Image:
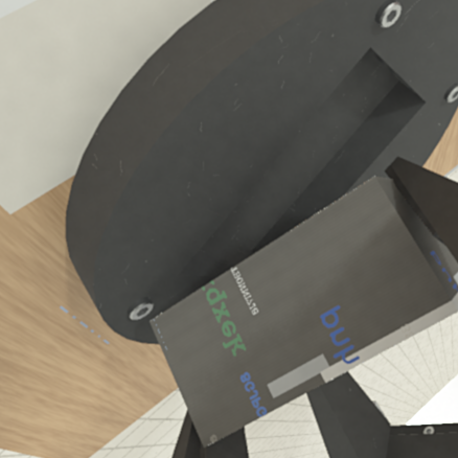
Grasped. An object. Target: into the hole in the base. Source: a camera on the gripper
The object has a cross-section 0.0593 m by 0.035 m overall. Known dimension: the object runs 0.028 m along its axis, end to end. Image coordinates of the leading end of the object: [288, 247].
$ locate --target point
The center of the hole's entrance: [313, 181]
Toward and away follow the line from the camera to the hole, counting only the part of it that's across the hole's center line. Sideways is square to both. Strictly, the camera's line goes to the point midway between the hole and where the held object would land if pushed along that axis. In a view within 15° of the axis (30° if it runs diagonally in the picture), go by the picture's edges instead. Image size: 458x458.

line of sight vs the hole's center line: 65 degrees
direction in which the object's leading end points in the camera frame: [-0.48, -0.83, 0.30]
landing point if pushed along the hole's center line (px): [260, 214]
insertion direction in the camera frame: [-0.60, -0.62, 0.50]

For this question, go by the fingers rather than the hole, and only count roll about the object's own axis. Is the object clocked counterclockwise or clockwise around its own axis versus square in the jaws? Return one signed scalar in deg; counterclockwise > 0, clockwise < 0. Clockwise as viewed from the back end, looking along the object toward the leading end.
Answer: 1

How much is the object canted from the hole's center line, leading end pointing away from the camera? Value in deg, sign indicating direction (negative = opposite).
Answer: -13

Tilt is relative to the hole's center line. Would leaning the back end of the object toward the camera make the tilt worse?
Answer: No
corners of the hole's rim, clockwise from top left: [370, 47], [426, 102], [272, 276], [177, 275]
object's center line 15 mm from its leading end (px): [319, 306]
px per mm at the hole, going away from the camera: 1.7
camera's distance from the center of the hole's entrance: 14.1 cm

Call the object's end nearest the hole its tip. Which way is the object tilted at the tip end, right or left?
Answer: Right

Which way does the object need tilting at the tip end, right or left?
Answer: Left
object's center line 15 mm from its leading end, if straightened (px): [329, 296]
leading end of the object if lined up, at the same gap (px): [341, 210]
